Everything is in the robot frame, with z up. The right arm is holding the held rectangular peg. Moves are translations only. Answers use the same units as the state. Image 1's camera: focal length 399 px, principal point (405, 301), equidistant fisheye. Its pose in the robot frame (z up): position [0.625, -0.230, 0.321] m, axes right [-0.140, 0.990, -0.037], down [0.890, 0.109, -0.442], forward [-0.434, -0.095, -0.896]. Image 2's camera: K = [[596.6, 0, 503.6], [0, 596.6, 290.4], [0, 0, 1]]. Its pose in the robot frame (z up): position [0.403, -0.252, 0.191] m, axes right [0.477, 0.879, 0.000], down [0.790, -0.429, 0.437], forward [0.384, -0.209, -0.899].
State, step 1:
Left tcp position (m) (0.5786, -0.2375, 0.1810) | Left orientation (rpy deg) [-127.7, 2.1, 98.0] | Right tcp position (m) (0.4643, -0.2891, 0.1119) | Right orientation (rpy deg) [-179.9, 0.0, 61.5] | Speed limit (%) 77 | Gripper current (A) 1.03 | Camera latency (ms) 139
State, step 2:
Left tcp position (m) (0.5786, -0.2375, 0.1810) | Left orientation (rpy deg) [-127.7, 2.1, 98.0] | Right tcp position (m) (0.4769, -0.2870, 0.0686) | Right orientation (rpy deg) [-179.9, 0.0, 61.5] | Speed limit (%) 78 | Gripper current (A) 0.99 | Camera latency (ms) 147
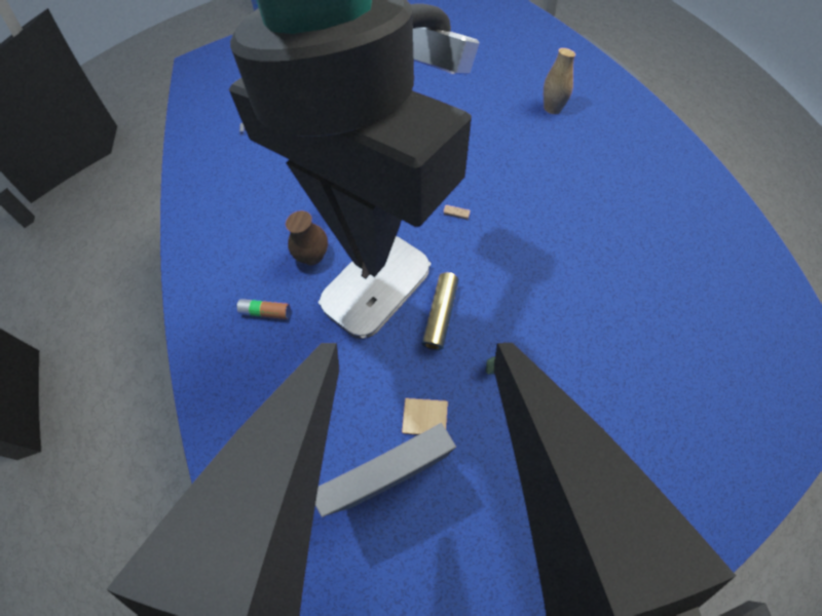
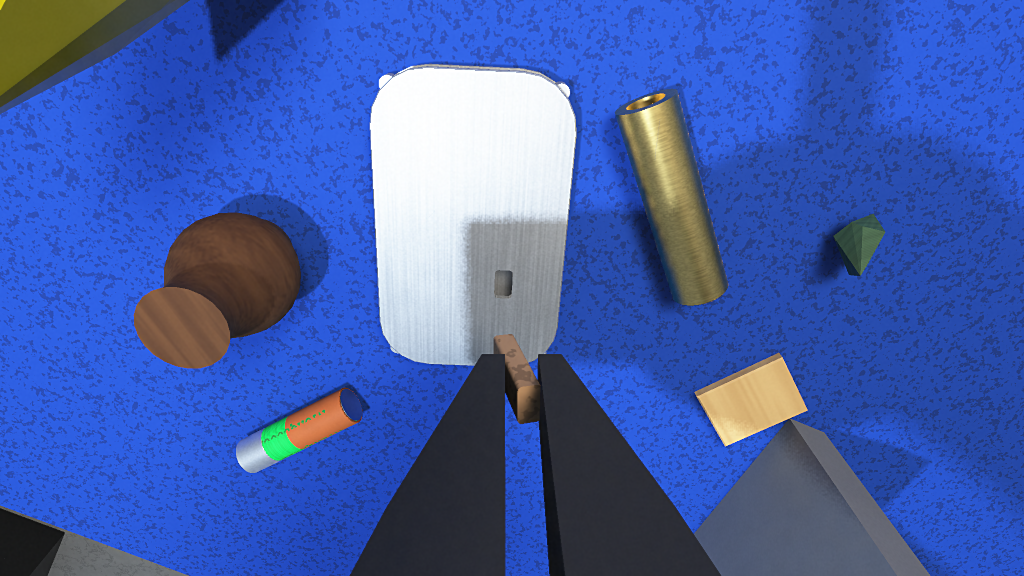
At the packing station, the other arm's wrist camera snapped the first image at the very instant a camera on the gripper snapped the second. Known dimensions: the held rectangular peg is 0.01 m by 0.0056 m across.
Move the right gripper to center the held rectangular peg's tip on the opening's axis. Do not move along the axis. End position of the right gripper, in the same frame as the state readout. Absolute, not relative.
(0.4788, -0.2882, 0.0686)
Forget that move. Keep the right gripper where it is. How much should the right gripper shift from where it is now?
(0.0000, 0.0000, 0.0000)
